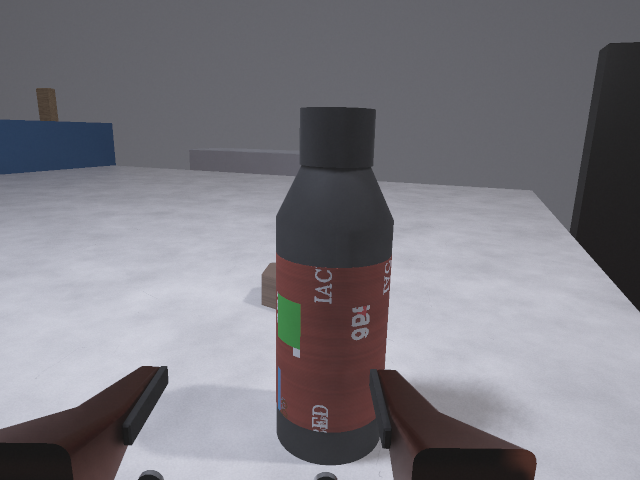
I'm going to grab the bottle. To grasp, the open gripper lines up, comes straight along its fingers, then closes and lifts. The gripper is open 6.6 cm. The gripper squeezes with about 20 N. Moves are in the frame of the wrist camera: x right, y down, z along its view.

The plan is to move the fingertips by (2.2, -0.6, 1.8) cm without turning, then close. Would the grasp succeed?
No.

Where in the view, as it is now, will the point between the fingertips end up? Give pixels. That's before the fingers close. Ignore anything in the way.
(334, 342)
